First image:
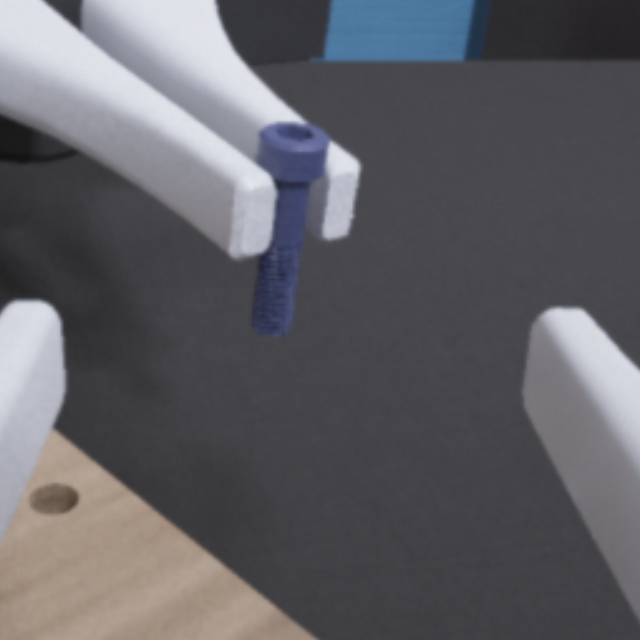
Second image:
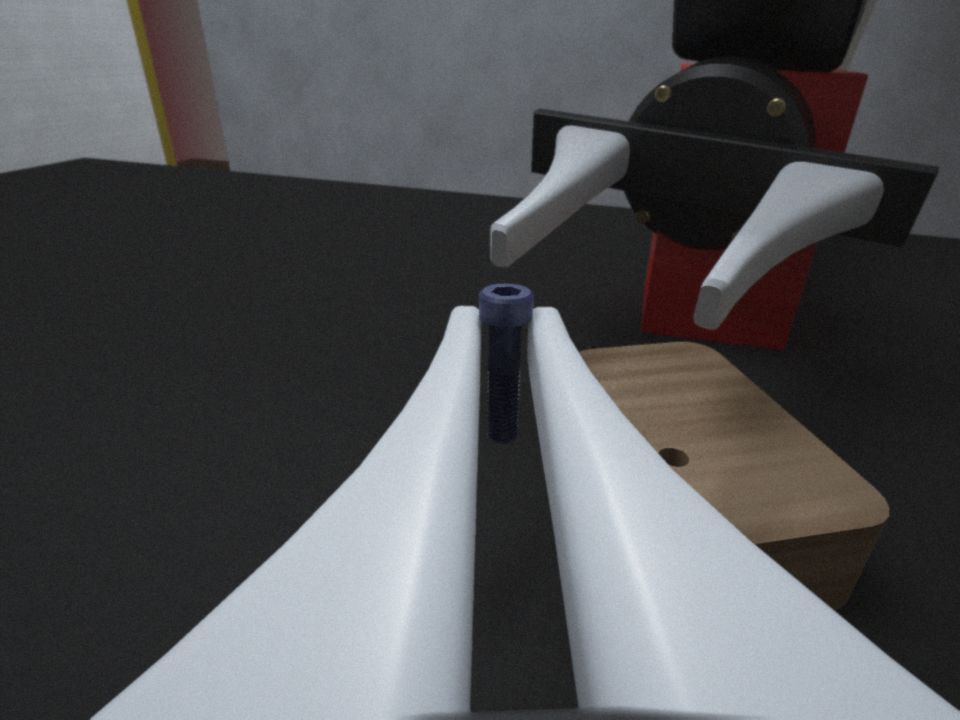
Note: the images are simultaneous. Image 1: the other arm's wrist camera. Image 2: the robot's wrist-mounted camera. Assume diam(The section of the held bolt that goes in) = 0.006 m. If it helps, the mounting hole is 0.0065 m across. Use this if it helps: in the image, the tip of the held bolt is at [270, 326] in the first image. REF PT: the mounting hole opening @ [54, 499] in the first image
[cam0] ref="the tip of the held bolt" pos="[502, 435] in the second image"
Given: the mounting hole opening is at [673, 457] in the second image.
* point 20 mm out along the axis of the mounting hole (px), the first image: [47, 364]
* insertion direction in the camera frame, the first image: [-0.06, 0.84, 0.54]
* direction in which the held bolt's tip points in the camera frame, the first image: [-0.10, 0.81, 0.58]
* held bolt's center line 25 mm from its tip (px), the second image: [505, 313]
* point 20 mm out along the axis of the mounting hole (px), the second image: [691, 377]
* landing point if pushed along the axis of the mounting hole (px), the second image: [500, 482]
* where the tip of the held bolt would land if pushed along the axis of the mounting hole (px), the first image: [264, 394]

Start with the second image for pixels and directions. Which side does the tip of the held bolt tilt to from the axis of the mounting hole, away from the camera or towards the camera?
towards

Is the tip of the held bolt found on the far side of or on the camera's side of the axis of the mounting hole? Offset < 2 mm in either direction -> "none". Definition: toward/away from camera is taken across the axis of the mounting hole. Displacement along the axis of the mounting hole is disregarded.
camera's side

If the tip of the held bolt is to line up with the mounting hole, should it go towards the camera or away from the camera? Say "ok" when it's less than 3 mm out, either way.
away
